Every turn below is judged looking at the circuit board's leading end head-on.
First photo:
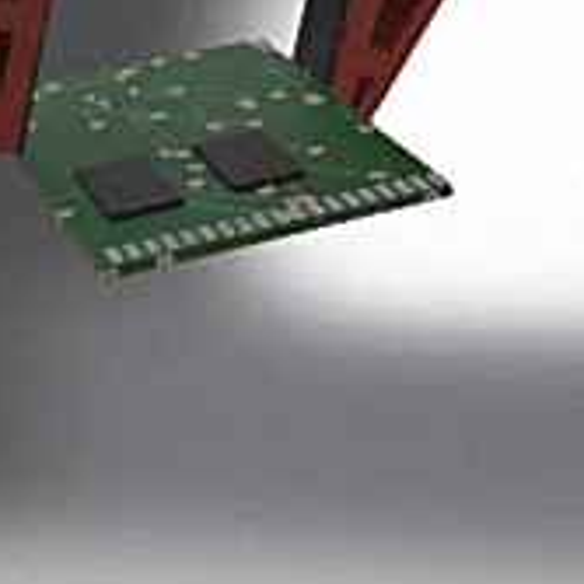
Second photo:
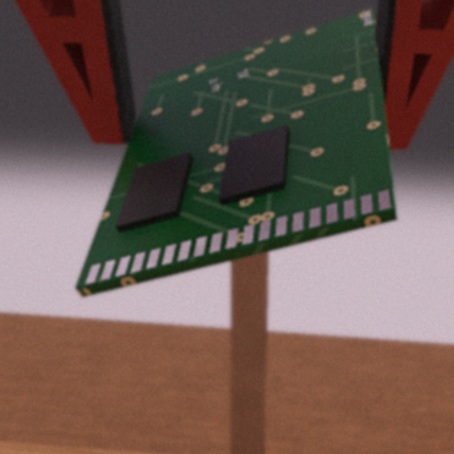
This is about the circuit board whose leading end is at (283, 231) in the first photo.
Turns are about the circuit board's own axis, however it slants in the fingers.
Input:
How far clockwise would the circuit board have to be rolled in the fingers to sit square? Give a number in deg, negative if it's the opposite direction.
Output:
+20
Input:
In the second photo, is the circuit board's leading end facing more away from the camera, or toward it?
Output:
Toward
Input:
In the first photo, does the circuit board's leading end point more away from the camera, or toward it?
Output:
Toward
